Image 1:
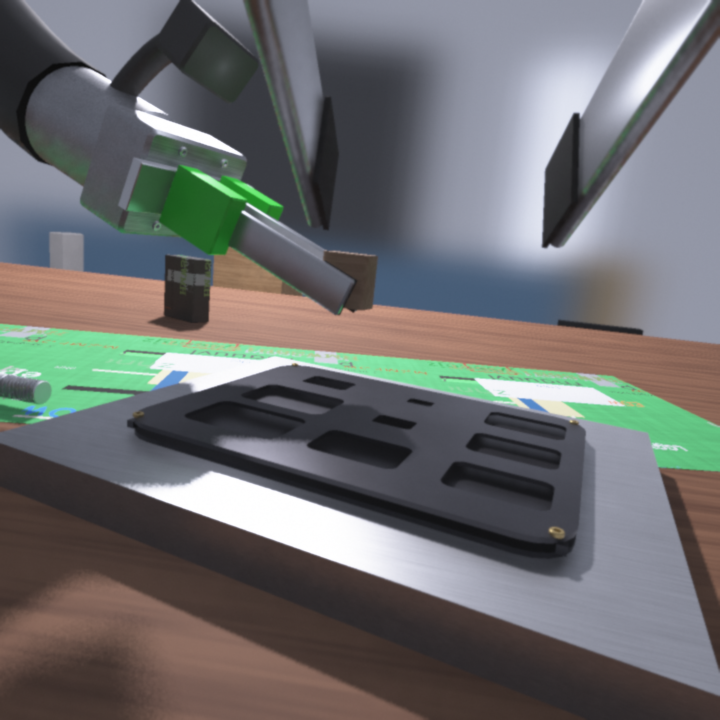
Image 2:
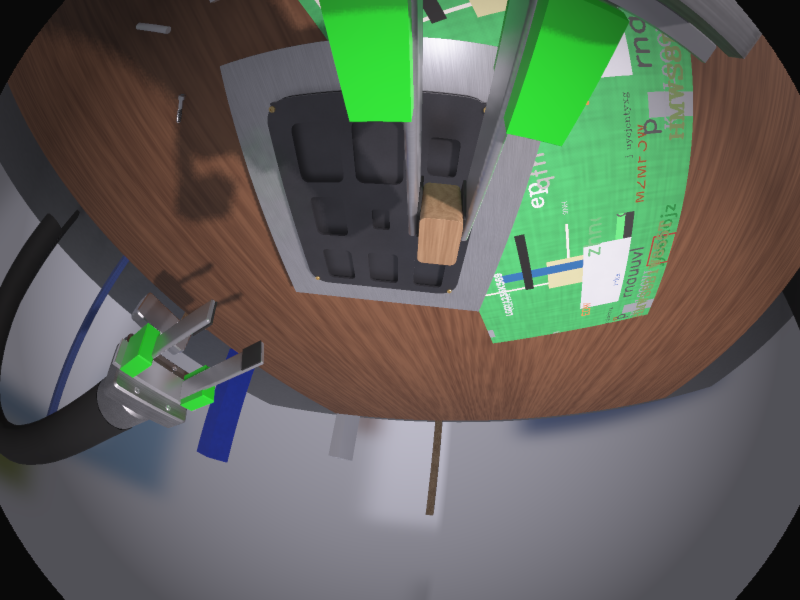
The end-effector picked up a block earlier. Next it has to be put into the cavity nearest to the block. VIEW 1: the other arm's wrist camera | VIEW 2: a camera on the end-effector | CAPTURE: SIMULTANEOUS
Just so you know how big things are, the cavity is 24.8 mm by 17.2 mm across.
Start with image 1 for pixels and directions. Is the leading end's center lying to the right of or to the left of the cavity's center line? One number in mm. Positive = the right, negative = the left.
4.7
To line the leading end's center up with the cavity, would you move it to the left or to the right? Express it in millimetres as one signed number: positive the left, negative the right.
4.7
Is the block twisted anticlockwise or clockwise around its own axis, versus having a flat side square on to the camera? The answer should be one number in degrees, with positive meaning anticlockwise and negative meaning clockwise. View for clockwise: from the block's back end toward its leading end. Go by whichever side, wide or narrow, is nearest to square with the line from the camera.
-24
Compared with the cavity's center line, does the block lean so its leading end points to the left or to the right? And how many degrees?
0°
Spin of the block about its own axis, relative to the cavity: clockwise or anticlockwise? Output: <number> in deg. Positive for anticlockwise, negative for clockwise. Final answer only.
1
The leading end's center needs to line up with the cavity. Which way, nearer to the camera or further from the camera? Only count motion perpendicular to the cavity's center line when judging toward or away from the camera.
further
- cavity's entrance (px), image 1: (329, 382)
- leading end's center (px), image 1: (345, 306)
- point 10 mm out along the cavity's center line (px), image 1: (331, 364)
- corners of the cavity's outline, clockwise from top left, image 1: (300, 381), (316, 375), (357, 384), (343, 390)
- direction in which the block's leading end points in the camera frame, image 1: [-0.10, 0.97, 0.21]
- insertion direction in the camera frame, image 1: [-0.10, 0.97, 0.21]
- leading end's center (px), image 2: (440, 205)
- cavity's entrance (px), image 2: (443, 158)
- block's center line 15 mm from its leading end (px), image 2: (439, 225)
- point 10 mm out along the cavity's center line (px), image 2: (443, 165)
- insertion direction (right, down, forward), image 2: [0.12, -0.81, 0.58]
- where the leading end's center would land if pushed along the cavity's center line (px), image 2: (440, 166)
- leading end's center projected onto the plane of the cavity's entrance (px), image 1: (338, 385)
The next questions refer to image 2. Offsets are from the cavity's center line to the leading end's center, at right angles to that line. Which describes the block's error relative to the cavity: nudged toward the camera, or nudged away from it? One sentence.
It's nudged away from the camera.
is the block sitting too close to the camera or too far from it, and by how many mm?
too far from the camera, 5.5 mm
